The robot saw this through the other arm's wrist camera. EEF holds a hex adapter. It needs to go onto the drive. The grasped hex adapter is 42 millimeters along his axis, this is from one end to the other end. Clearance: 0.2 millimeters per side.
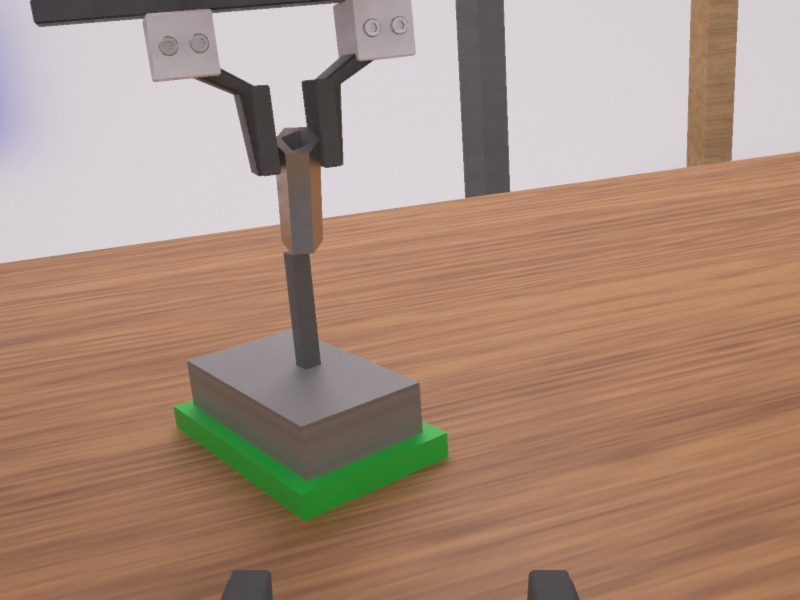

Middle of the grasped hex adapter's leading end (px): (302, 241)
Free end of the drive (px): (296, 251)
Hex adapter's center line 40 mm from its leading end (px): (296, 144)
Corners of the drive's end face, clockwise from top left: (282, 252), (299, 248), (309, 251), (292, 255)
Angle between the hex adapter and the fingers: 36°
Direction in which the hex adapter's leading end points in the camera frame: [-0.04, 0.64, 0.77]
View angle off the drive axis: 76°
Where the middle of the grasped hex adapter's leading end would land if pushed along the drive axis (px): (303, 251)
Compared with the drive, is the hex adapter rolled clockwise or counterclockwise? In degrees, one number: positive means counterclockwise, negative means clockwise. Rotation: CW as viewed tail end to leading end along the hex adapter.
-2
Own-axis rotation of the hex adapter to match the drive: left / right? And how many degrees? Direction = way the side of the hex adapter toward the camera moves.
Right, 2°
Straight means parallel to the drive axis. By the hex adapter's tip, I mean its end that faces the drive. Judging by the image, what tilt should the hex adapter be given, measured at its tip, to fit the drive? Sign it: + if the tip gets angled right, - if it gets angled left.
2°
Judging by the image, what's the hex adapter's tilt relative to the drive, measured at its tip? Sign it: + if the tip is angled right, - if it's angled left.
-2°
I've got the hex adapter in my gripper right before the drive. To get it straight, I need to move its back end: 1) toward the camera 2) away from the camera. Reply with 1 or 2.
2
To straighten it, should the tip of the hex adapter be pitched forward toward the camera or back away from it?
The tip should be pitched forward toward the camera.
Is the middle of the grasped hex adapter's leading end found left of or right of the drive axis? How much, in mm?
Right, 2 mm
